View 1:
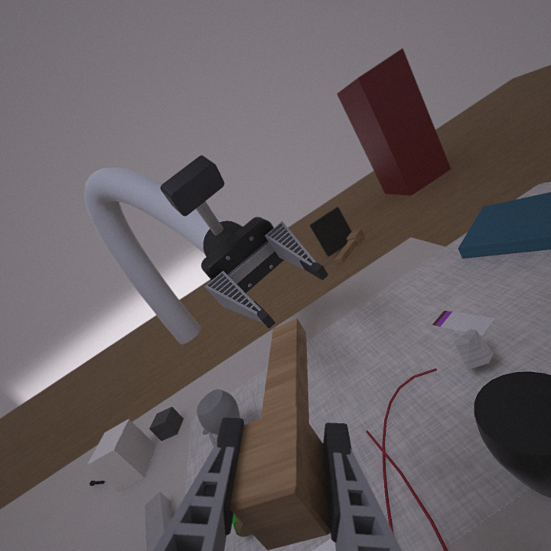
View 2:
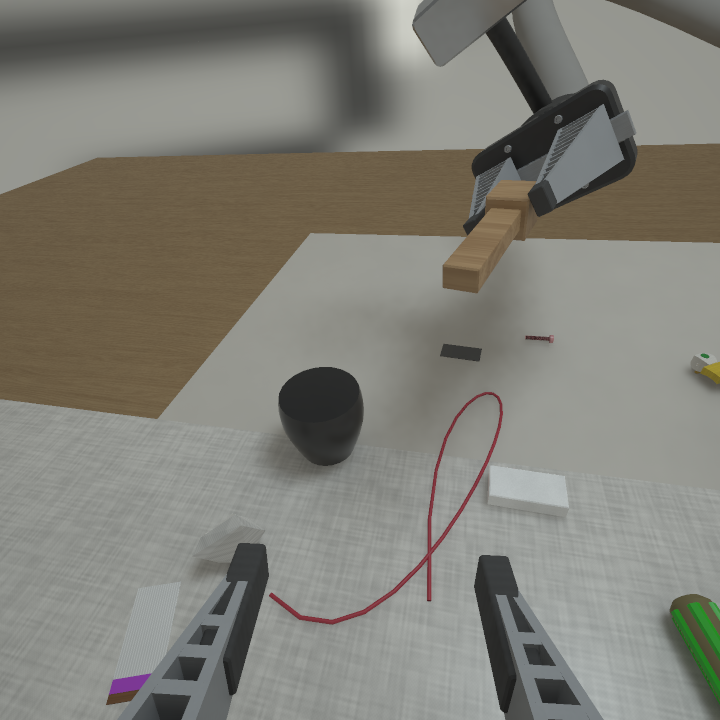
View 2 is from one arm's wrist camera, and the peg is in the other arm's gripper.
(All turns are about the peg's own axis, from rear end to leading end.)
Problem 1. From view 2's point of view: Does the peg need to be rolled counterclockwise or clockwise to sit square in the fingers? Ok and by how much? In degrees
counterclockwise, 30°

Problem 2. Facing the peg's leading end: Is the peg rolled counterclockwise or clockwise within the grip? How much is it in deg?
clockwise, 30°

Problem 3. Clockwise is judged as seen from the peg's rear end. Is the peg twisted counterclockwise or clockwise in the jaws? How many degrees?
counterclockwise, 30°
